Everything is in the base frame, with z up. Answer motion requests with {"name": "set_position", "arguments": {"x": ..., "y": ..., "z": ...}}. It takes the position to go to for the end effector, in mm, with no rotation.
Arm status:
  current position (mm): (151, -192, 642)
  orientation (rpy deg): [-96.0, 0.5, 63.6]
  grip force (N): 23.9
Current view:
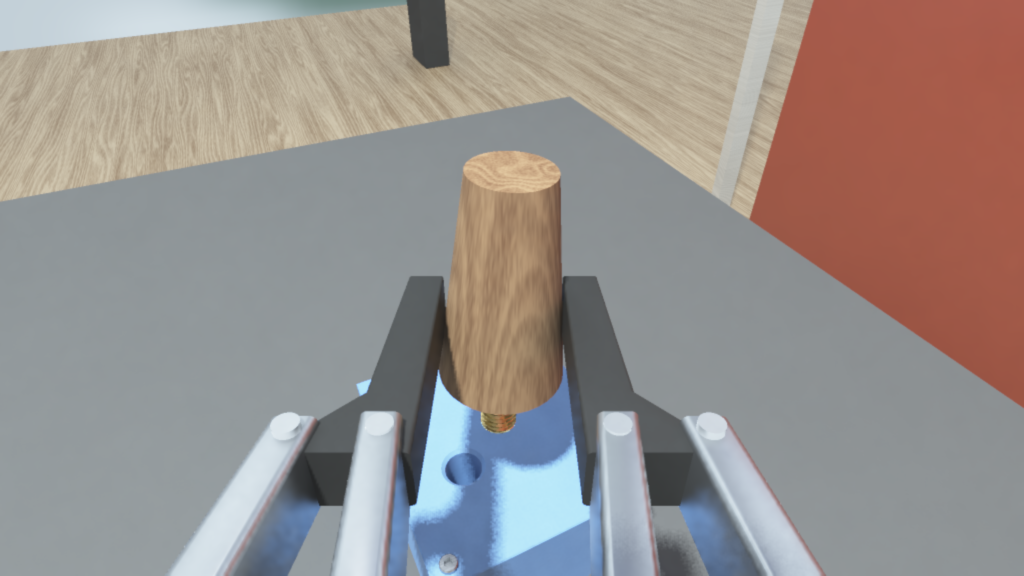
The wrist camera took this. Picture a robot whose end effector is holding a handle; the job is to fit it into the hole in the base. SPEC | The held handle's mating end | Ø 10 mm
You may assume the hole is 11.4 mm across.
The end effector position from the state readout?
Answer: (151, -192, 642)
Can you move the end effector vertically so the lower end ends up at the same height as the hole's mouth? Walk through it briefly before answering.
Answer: Now at (151, -192, 642)
Move by (0, 0, -25)
x: 151 + 0 = 151
y: -192 + 0 = -192
z: 642 - 25 = 617
So: {"name": "set_position", "arguments": {"x": 151, "y": -192, "z": 617}}
